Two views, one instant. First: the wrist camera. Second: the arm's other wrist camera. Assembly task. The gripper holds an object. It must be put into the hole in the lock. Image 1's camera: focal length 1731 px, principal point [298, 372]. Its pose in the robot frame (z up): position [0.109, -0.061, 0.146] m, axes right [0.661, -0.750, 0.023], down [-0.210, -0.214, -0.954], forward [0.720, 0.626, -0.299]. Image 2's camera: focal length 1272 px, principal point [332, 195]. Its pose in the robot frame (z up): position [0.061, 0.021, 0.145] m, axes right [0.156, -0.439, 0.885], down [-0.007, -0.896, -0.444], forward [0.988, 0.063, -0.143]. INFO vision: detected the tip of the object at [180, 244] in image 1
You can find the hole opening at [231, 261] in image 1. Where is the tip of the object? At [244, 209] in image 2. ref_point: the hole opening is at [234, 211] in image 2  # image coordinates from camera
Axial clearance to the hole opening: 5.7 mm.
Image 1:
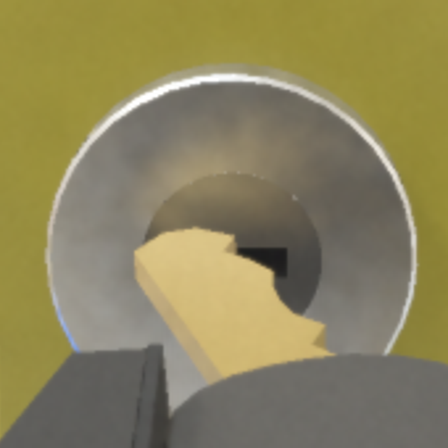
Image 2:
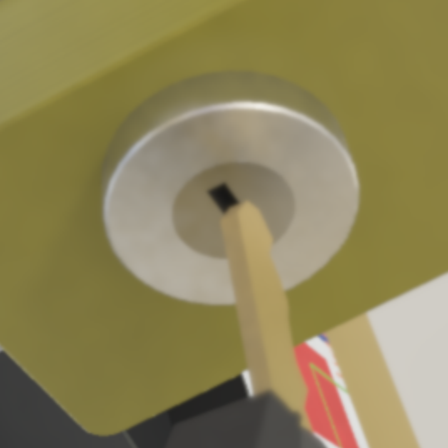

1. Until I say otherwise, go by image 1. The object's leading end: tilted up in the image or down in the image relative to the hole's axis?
Up
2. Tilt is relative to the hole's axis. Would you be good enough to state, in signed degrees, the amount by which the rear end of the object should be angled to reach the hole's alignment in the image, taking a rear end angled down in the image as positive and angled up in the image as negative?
-7°
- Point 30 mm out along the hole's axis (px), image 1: [221, 369]
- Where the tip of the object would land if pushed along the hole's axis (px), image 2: [238, 179]
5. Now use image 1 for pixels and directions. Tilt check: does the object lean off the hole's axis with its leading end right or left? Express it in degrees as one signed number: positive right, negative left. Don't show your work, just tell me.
-18
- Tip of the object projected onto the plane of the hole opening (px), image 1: [184, 228]
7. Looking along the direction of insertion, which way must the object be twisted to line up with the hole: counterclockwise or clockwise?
clockwise
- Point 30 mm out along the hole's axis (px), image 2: [269, 393]
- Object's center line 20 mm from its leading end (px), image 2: [275, 365]
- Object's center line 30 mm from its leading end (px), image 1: [303, 398]
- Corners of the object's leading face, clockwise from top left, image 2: [230, 208], [247, 200], [258, 209], [241, 217]
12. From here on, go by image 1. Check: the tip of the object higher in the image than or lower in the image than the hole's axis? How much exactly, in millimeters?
Higher, 2.9 mm
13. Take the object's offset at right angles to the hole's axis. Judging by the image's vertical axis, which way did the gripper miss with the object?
Up
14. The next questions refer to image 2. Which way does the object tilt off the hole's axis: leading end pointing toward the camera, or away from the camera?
Toward
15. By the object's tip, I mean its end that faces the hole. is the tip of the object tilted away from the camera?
no
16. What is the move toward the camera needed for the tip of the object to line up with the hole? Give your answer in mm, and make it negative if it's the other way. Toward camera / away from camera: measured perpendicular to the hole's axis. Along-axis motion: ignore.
-4.7
